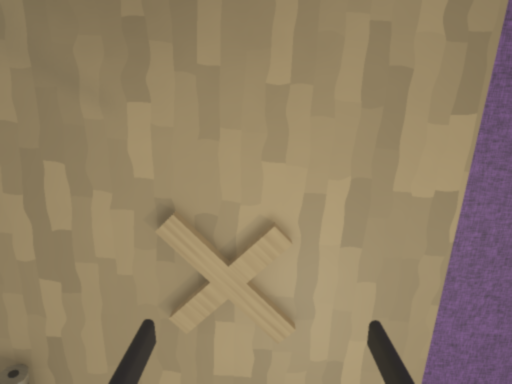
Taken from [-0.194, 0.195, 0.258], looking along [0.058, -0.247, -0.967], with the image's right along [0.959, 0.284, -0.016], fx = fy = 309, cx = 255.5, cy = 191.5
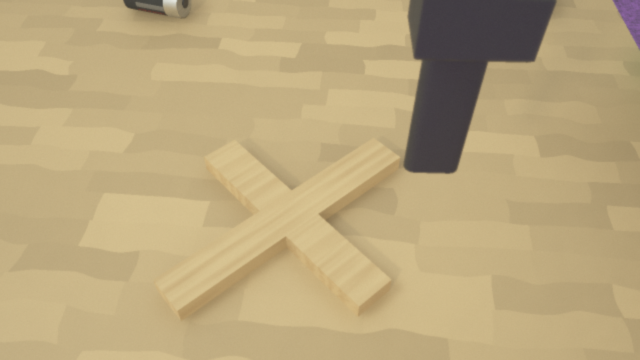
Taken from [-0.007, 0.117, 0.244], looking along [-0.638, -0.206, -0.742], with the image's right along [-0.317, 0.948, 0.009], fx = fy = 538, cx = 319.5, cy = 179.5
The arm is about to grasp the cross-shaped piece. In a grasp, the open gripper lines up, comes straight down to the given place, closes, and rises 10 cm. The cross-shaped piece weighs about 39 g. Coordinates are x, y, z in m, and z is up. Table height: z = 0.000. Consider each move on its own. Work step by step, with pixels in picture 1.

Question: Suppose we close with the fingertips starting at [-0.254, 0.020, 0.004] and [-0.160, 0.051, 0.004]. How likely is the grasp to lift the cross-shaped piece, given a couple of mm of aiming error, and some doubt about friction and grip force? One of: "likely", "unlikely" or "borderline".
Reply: Open fingertips: [143, 279] and [250, 277]
Their height above the table: 0.004 m
Way in: a finger hits the cross-shaped piece at [254, 275].
Answer: unlikely

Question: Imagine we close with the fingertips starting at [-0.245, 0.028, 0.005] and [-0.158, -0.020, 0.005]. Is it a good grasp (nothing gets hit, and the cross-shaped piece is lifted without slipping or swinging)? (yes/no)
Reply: Open fingertips: [155, 276] and [232, 341]
Their height above the table: 0.005 m
Way in: clear.
The fingers overlap it by 0.005 m from their tips.
Width at the pads: 0.022 m
Once gripped, the pads press on it head-on.
Weight: about 39 g
Center of mass: [228, 280], 0.046 m horizontally from the middle of where it's gripped
The pads can hold that.
Answer: yes

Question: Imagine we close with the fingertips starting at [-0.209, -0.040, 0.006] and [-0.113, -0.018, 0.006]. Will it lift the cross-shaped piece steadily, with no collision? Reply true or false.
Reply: Open fingertips: [176, 345] and [277, 351]
Their height above the table: 0.006 m
Way in: clear.
Between the pads: nothing. They close 0.006 m to the side of it.
Answer: false

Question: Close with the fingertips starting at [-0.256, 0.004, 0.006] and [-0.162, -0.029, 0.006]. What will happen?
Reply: Open fingertips: [138, 295] and [225, 348]
Their height above the table: 0.006 m
Way in: clear.
The fingers overlap it by 0.005 m from their tips.
Width at the pads: 0.023 m
Once gripped, the pads press on it about 5° from head-on.
Weight: about 39 g
Center of mass: [228, 280], 0.063 m horizontally from the middle of where it's gripped
The pads can hold that.
Answer: It's held firmly, and lifts cleanly.

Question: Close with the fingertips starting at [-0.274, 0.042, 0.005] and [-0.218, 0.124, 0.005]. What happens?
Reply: Open fingertips: [126, 253] and [209, 185]
Their height above the table: 0.005 m
Way in: clear.
The fingers overlap it by 0.005 m from their tips.
Width at the pads: 0.022 m
Once gripped, the pads press on it head-on.
Weight: about 39 g
Center of mass: [228, 280], 0.076 m horizontally from the middle of where it's gripped
The pads can hold that.
Answer: It's held firmly, and lifts cleanly.
